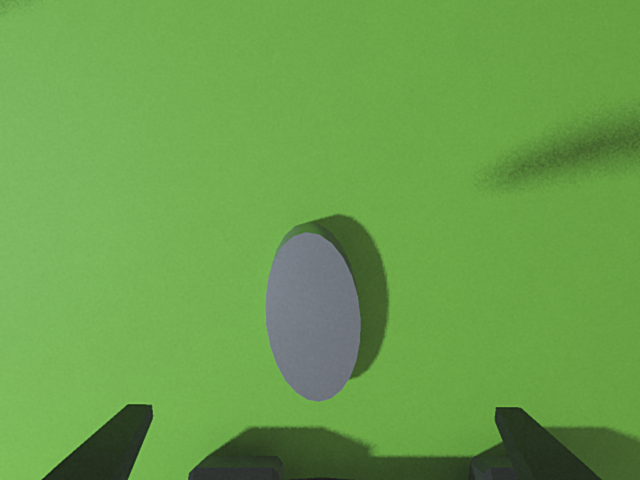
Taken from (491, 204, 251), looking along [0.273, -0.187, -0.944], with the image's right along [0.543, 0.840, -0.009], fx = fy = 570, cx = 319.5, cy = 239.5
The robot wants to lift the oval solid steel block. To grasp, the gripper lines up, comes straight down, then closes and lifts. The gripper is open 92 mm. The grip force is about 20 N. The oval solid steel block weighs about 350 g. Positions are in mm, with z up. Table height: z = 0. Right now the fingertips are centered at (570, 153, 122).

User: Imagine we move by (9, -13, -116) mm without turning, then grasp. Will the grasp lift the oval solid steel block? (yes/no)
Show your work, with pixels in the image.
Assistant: Open fingertips: (214, 285) and (410, 286)
Their height above the table: 7 mm
Way in: clear.
The fingers overlap it by 8 mm from their tips.
Width at the pads: 41 mm
Once gripped, the pads press on it about 10° from head-on.
Weight: about 350 g
Center of mass: (313, 314), 14 mm horizontally from the middle of where it's gripped
The pads can hold that.
Answer: yes

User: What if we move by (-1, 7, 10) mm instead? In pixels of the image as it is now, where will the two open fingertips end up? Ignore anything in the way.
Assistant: (163, 418) and (531, 421)
